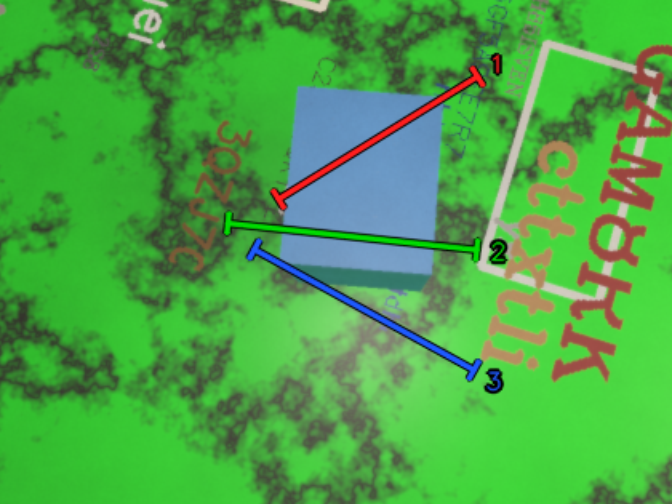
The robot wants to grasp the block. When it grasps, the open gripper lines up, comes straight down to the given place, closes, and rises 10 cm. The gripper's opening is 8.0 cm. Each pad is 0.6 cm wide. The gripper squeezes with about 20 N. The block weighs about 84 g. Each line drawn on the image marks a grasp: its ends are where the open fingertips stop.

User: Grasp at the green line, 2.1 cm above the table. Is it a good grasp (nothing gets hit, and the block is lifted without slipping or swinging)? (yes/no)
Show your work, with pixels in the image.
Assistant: Open fingertips: (227, 223) and (476, 249)
Way in: clear.
The fingers overlap it by 2.0 cm from their tips.
Width at the pads: 4.2 cm
Once gripped, the pads press on it head-on.
Weight: about 84 g
Center of mass: (364, 197), 1.3 cm horizontally from the middle of where it's gripped
The pads can hold that.
Answer: yes
